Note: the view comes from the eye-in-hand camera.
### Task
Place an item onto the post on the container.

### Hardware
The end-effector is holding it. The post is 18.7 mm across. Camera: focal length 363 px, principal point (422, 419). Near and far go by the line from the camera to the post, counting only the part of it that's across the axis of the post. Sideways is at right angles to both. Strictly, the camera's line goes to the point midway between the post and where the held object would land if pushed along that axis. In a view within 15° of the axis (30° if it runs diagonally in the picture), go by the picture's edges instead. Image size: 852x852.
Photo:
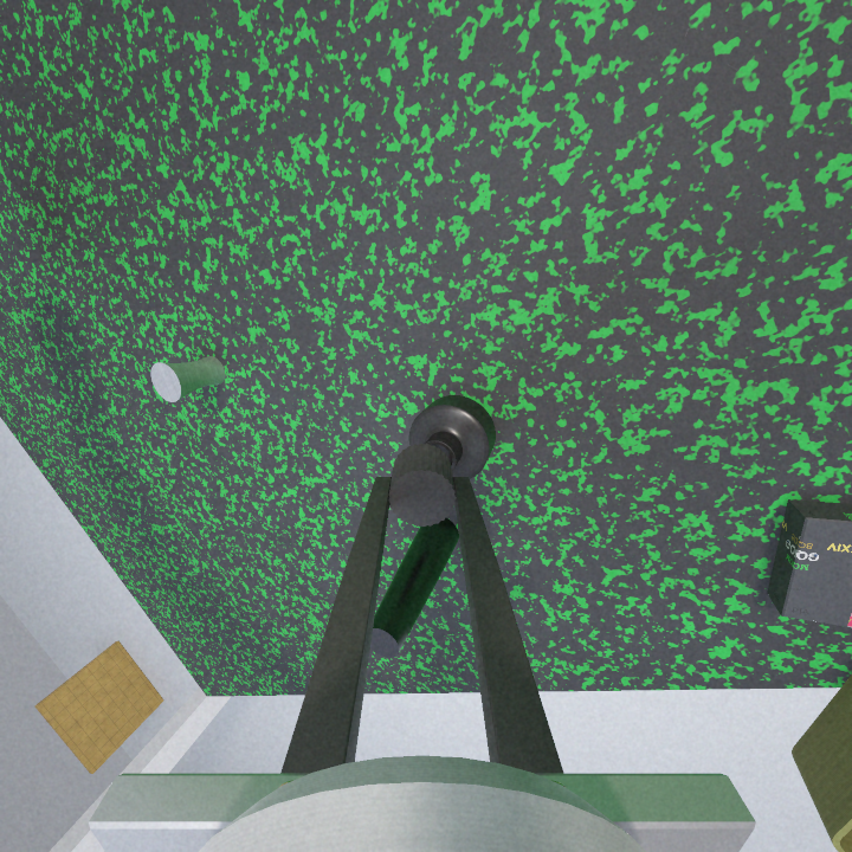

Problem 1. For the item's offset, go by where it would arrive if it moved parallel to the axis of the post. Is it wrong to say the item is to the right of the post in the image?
Yes

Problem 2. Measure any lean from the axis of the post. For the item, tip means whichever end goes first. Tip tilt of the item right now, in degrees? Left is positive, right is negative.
+18°

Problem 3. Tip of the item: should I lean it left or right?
Right.

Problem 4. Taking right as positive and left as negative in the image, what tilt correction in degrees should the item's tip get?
18°
